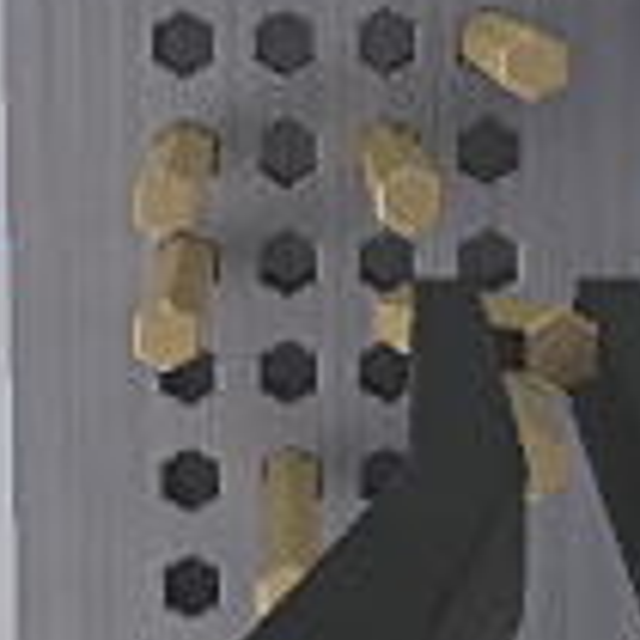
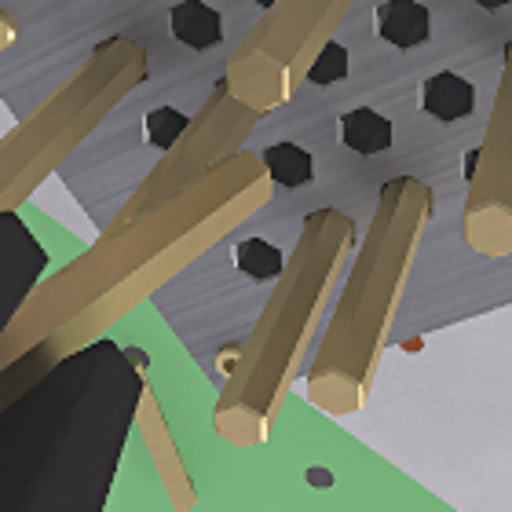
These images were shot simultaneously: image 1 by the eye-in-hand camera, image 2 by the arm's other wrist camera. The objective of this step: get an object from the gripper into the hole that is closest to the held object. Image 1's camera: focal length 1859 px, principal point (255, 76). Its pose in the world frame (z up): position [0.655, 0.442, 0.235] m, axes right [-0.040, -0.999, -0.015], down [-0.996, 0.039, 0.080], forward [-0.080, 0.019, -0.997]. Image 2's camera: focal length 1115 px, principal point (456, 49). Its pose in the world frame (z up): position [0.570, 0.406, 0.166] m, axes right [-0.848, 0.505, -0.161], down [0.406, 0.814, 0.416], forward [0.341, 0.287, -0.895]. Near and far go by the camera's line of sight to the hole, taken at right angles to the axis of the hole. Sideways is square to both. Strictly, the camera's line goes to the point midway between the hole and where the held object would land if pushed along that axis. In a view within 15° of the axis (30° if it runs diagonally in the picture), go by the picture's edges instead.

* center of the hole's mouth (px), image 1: (388, 263)
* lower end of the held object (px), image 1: (403, 318)
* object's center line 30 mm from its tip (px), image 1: (521, 343)
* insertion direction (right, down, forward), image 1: [0.02, -0.08, 1.00]
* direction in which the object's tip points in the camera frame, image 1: [-0.18, 0.07, 0.98]
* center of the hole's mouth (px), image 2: (319, 61)
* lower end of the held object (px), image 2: (249, 176)
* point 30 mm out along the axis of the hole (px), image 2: (221, 216)
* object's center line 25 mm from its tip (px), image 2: (50, 322)
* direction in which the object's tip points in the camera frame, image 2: [0.38, -0.30, 0.88]
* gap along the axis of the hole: 24 mm
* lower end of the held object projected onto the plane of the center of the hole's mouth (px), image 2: (322, 61)
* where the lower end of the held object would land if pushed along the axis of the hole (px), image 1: (387, 265)
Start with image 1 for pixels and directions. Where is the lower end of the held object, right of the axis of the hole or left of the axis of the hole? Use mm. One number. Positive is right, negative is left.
0
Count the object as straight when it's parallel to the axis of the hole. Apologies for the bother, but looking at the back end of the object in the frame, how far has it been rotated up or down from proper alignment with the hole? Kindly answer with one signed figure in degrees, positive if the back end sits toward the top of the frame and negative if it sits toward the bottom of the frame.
+9°
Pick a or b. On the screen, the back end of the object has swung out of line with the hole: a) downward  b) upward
b
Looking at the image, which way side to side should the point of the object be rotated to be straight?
Right
